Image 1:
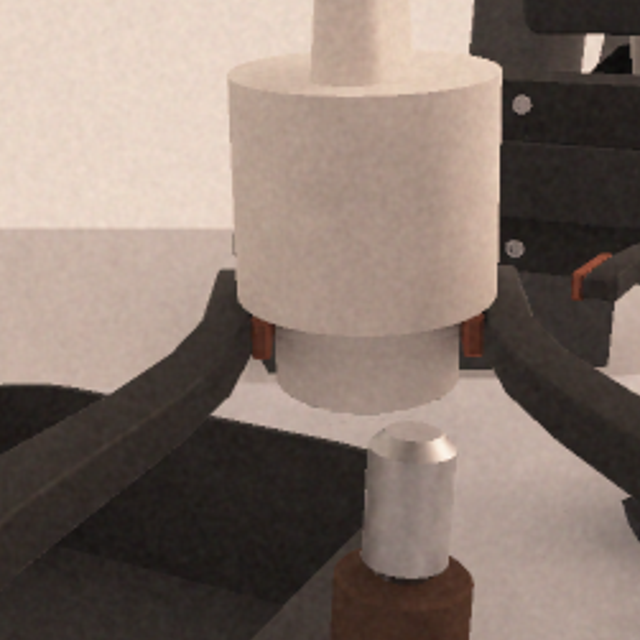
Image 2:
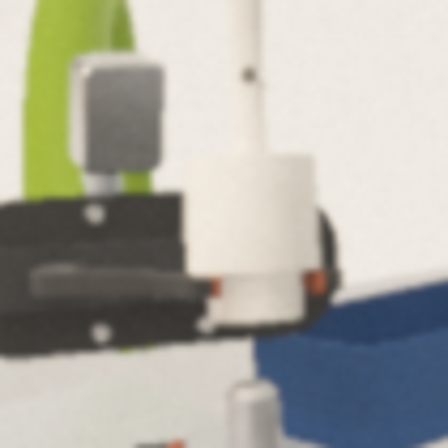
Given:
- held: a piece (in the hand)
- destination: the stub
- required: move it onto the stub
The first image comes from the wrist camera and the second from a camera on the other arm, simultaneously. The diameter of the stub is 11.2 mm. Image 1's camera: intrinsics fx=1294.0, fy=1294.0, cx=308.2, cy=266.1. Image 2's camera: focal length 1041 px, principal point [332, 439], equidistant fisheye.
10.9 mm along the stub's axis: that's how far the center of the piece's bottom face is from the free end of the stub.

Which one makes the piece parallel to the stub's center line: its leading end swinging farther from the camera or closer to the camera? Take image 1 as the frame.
closer

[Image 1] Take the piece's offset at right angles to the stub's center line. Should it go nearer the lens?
No

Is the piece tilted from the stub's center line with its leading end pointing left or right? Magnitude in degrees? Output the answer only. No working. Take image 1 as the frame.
3.8° right

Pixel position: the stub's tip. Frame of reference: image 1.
[413, 431]

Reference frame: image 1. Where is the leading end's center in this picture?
[367, 376]

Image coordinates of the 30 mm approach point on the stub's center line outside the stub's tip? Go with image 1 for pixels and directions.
[430, 194]

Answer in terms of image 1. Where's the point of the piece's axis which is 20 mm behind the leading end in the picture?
[365, 206]

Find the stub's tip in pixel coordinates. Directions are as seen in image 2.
[250, 383]

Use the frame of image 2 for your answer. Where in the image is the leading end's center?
[255, 318]

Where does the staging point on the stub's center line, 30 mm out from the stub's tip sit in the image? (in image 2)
[237, 240]

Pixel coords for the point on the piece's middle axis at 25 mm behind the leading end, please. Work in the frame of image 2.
[251, 203]

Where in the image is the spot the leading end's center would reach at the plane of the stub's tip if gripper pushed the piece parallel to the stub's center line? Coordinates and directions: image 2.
[260, 366]

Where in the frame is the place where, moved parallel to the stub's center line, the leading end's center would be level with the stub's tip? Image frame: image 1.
[361, 467]

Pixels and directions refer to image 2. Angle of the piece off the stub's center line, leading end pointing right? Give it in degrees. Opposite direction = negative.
-2.4

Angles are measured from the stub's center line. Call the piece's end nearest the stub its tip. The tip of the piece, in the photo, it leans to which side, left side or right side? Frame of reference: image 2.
left

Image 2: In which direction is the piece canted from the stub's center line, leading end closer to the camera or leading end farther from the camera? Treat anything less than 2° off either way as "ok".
closer

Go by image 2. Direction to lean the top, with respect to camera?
Toward the camera.

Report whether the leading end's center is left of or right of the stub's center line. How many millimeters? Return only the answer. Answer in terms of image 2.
2.5 mm right

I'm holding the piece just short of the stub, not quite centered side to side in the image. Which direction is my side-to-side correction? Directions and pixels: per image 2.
Leftward.
